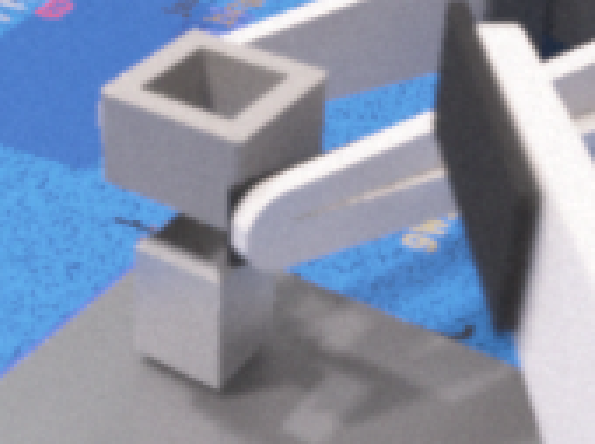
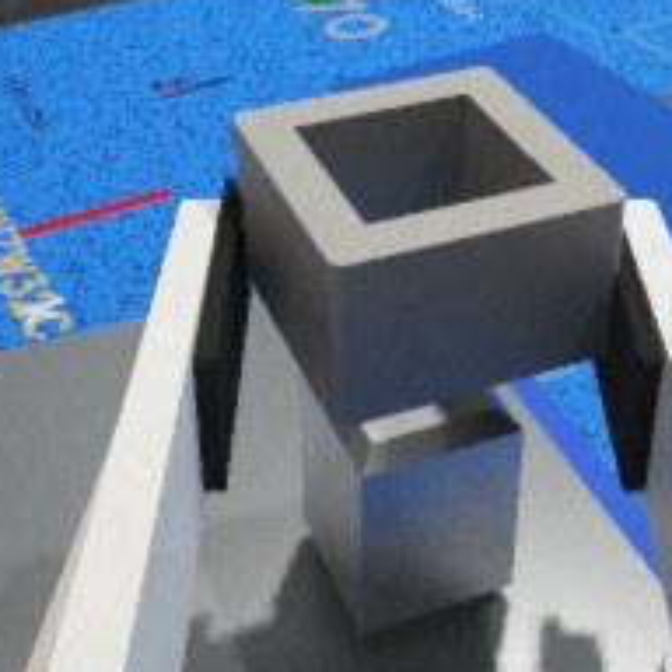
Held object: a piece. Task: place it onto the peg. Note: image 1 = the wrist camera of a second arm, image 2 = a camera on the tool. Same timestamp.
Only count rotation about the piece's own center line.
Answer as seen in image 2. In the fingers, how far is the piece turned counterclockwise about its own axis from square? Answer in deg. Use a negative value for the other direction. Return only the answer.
22
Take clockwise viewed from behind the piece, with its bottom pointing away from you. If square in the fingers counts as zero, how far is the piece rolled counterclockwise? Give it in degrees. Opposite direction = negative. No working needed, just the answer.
22
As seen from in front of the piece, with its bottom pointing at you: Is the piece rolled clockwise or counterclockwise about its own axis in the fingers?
Clockwise
